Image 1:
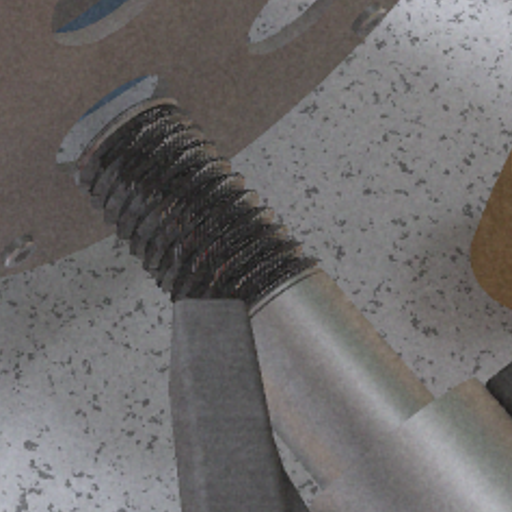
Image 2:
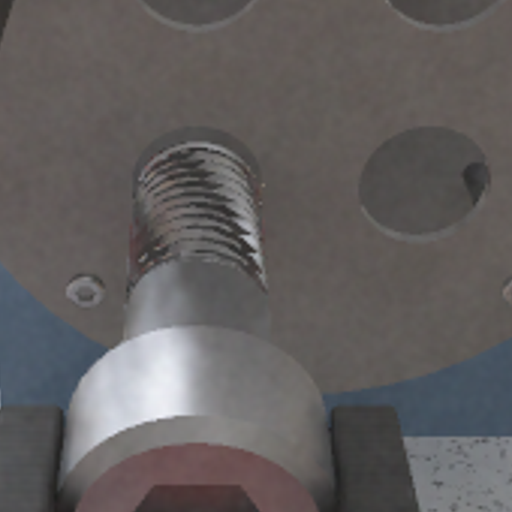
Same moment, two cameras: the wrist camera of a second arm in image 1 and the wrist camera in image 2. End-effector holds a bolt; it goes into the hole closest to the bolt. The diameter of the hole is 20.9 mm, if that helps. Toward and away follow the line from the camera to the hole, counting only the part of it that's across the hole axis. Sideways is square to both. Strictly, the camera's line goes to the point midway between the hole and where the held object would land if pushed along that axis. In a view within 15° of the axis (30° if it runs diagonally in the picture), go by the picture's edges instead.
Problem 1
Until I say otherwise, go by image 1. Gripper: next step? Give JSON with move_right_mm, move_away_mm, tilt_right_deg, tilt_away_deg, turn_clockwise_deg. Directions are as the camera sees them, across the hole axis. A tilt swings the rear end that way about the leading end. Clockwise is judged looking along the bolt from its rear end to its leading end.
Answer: {"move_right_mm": 0.0, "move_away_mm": 0.0, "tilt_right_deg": 0, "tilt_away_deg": 0, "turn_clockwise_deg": 0}
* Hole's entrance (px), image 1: (112, 126)
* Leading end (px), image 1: (124, 139)
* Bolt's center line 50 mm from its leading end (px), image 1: (345, 404)
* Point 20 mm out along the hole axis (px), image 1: (195, 225)
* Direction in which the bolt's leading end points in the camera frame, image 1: [-0.58, -0.73, 0.36]
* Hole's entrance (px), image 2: (197, 186)
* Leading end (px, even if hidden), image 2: (197, 194)
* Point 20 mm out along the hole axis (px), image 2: (197, 251)
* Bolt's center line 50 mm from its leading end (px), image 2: (196, 390)
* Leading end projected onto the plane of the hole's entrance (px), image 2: (197, 186)
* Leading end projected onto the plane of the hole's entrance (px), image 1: (112, 125)
